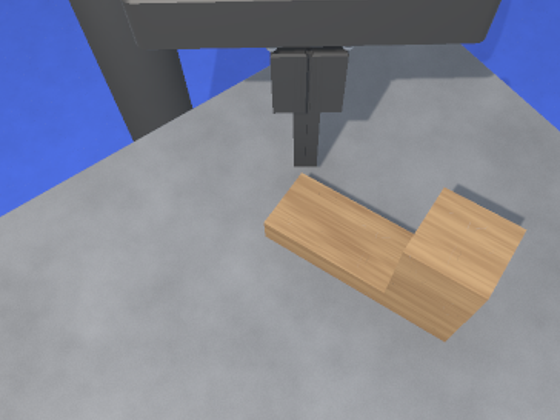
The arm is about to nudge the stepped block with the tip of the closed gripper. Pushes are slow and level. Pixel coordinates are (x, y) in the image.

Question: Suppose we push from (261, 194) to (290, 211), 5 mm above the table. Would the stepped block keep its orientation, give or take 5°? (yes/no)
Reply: yes
